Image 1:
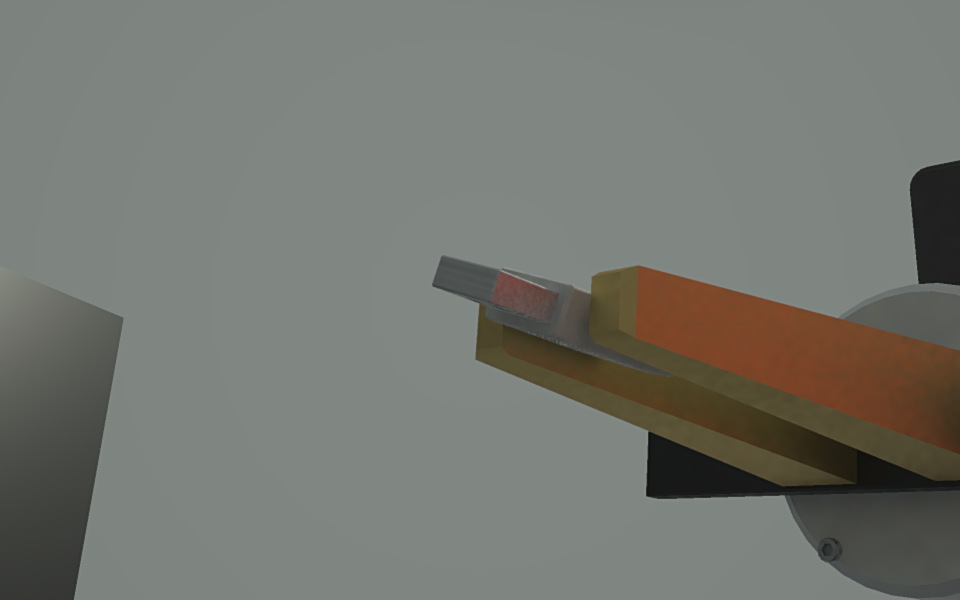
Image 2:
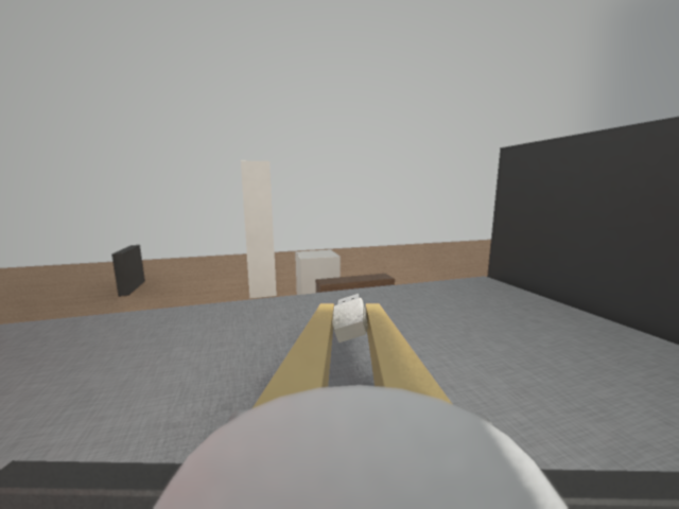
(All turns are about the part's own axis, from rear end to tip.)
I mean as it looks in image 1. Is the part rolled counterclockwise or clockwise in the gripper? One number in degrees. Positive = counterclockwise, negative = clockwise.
-19

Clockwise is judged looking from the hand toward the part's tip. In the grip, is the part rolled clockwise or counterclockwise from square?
counterclockwise

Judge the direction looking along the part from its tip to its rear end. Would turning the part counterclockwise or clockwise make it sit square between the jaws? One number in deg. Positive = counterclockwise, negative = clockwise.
+19

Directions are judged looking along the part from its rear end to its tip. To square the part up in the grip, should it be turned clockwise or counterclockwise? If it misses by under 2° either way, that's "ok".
clockwise
